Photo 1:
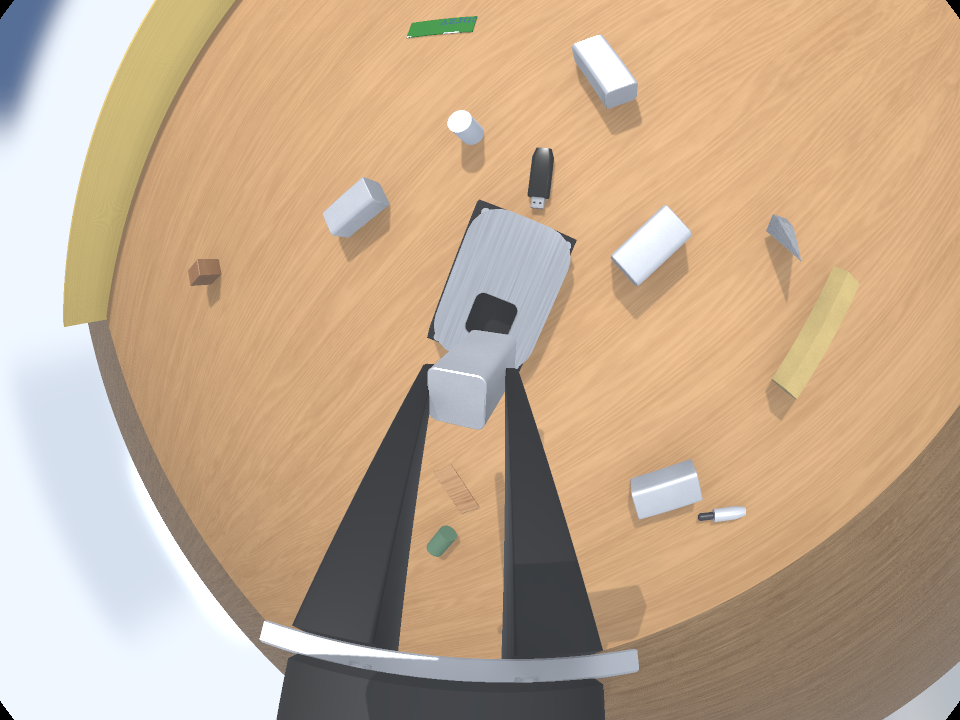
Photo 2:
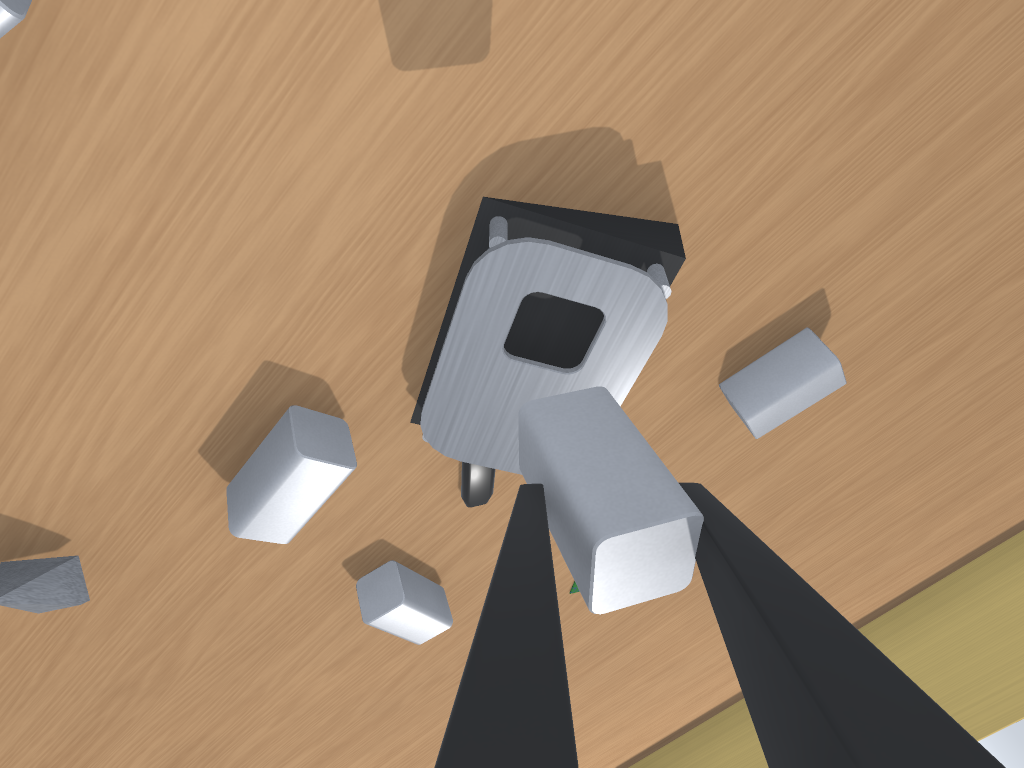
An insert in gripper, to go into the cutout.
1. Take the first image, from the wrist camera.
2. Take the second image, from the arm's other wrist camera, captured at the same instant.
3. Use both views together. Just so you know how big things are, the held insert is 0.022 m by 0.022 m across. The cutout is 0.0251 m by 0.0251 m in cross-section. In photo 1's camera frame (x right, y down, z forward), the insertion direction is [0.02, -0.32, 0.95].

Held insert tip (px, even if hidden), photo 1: [491, 355]
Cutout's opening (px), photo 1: [491, 319]
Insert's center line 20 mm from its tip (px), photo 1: [476, 373]
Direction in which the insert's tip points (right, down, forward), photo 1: [0.33, -0.38, 0.86]
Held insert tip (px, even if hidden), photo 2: [562, 430]
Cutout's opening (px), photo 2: [553, 335]
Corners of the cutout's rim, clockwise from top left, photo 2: [526, 288], [610, 312], [577, 376], [499, 356]
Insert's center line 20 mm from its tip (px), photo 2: [597, 486]
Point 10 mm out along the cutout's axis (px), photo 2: [555, 356]
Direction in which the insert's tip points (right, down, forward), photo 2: [-0.30, -0.54, 0.78]
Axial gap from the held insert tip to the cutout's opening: 45.9 mm
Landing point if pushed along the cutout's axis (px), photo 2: [552, 317]
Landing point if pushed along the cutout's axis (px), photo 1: [491, 329]

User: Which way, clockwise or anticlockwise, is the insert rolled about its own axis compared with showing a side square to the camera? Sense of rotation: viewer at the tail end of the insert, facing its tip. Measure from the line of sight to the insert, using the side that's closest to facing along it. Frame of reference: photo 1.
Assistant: Anticlockwise

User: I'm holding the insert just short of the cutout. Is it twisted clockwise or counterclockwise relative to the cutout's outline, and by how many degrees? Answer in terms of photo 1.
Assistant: Counterclockwise, 19 degrees.

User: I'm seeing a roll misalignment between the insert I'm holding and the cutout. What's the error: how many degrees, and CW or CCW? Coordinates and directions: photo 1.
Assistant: 19° CCW

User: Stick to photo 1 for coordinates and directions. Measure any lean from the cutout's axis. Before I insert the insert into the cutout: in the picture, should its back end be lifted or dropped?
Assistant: Lifted

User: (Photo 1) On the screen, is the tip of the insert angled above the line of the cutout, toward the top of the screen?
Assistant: Yes

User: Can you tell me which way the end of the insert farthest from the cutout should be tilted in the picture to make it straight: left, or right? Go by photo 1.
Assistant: Right

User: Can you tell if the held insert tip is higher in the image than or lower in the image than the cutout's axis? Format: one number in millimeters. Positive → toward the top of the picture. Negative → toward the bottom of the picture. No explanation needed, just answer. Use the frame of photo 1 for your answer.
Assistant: -6.3

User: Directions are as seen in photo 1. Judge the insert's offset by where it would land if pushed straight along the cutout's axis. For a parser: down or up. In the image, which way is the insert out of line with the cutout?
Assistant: down

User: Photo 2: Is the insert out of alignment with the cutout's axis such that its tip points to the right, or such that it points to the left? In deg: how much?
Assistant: 18° left

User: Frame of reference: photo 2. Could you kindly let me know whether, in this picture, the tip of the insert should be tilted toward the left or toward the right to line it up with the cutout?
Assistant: The tip should be tilted toward the right.
